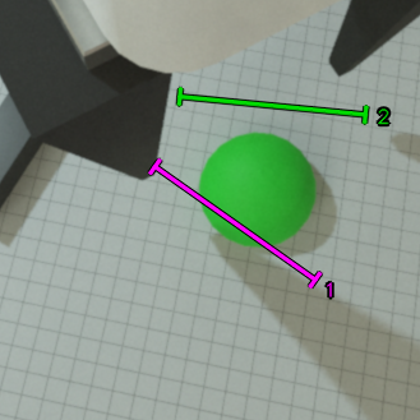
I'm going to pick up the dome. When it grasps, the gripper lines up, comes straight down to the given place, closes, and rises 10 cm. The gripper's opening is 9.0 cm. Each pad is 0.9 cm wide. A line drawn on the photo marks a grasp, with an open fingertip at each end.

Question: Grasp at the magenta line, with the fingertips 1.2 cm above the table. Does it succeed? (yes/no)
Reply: no
